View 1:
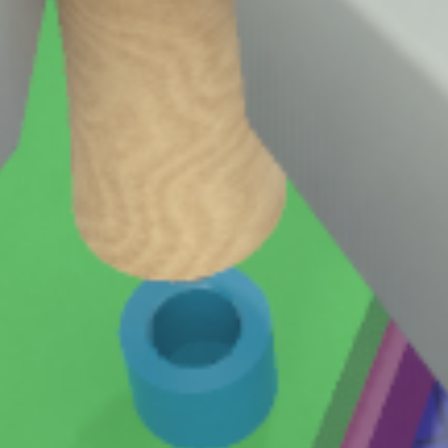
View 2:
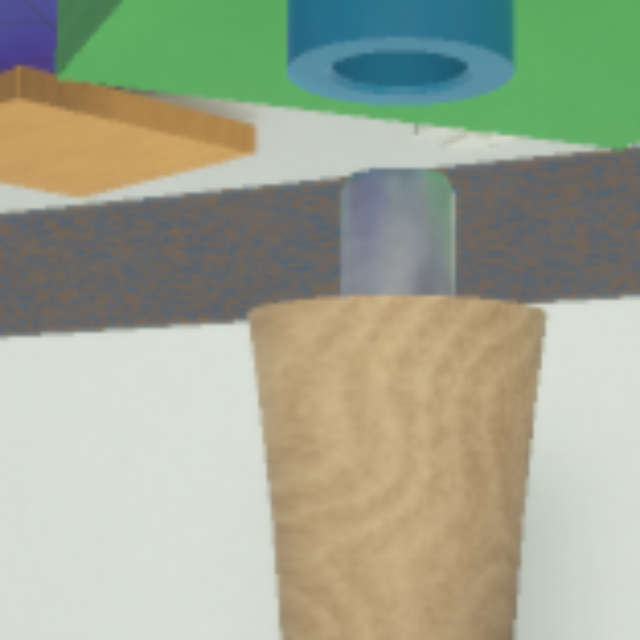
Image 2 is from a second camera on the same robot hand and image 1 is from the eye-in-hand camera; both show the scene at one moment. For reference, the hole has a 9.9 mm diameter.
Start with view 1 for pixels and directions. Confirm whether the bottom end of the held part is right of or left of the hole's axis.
right
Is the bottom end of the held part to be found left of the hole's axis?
no
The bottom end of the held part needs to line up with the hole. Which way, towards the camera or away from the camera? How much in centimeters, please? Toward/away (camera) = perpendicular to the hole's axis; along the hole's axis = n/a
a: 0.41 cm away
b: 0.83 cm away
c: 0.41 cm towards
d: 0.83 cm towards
c
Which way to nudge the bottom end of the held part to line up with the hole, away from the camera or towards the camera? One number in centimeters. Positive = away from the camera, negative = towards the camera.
-0.41
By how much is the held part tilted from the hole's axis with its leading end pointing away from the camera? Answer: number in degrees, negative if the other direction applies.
-1
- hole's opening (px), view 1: (194, 324)
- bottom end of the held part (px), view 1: (189, 254)
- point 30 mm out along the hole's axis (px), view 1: (164, 143)
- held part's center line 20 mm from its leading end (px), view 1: (169, 130)
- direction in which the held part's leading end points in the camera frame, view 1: [0.10, 0.77, 0.64]
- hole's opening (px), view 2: (400, 73)
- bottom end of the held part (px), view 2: (397, 177)
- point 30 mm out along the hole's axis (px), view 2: (400, 481)
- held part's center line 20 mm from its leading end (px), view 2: (397, 441)
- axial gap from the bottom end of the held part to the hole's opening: 0.69 cm
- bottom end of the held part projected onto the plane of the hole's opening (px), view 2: (397, 89)
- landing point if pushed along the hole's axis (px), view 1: (195, 292)
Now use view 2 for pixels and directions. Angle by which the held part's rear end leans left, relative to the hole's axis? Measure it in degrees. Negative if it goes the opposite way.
0
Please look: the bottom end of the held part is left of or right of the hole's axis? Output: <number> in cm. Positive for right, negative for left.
-0.02
